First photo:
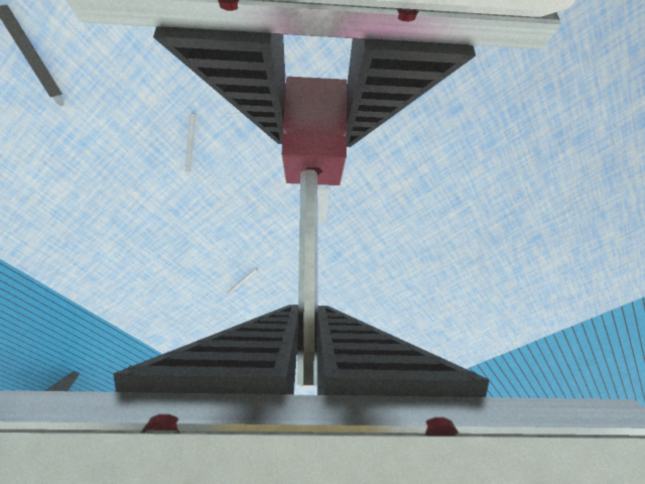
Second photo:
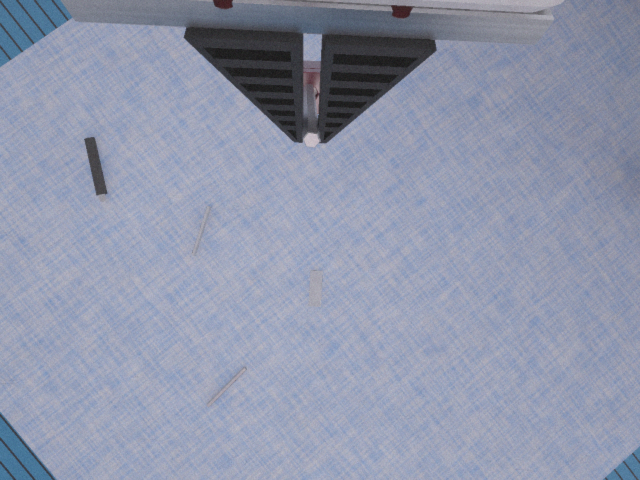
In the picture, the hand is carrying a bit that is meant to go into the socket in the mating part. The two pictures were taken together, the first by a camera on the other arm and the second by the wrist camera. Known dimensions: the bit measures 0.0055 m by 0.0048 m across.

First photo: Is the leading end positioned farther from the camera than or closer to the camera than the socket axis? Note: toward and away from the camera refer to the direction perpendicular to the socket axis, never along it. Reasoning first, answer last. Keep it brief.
The first photo: leading end at x=309, y=172, socket at x=313, y=172
The second photo: leading end at x=308, y=89, socket at x=311, y=94
Let g be the gap along the axis, d the offset away from the first photo's camera, and s the offset to the right in the first photo
s ≈ -1.4 mm
In the first photo it looks 0.2 mm out along the axis: 0.88 g + 0.48 d = 0.2
In the second photo it looks -1.9 mm out along the axis: 0.24 g + 0.97 d + 0.01 s = -1.9
Solving: g = 1.5 mm, d = -2.3 mm
Answer: closer
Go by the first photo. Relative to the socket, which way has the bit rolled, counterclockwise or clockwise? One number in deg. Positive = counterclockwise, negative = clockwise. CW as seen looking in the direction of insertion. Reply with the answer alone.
-8
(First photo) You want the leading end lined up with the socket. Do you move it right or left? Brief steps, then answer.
Leading end at x=309, y=172, socket at x=313, y=172
Gap along the axis ≈ 1.5 mm
Pushed straight in, it lands at x=309, y=168
Its miss has a component of 4.4 px left
Scale that way ≈ 3.12 px/mm
Offset = 4.4 / 3.12 = 1.4 mm
Answer: right
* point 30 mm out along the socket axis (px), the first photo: x=310, y=263
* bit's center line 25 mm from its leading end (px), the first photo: x=308, y=249
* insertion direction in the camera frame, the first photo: [0.02, -0.96, 0.27]
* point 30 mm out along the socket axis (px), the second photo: x=311, y=114
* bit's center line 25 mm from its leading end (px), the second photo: x=309, y=105
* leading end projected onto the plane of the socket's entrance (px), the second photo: x=308, y=88
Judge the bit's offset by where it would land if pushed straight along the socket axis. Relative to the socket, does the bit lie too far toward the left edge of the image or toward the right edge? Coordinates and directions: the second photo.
It lies too far toward the left edge.
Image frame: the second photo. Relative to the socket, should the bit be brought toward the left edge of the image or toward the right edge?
It should be brought toward the right edge.
